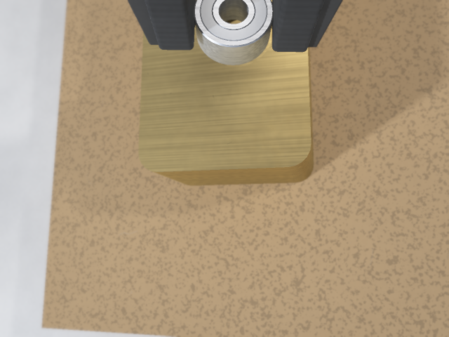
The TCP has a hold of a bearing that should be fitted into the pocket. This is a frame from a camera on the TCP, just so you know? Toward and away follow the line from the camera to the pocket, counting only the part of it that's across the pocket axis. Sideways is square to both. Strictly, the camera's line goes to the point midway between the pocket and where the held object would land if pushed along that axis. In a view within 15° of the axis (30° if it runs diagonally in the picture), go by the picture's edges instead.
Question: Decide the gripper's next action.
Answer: Tilt the bearing's top 14 degrees left, pivoting on its bottom. Move the bearing 1 mm right and 3 mm away from the camera. Then guide it straight in.
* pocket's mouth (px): (238, 33)
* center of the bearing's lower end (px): (233, 31)
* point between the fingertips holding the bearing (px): (233, 21)
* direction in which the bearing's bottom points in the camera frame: [0.01, 0.24, 0.97]
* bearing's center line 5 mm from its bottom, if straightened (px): (228, 20)
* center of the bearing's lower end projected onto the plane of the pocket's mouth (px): (238, 44)
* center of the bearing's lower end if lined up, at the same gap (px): (233, 21)
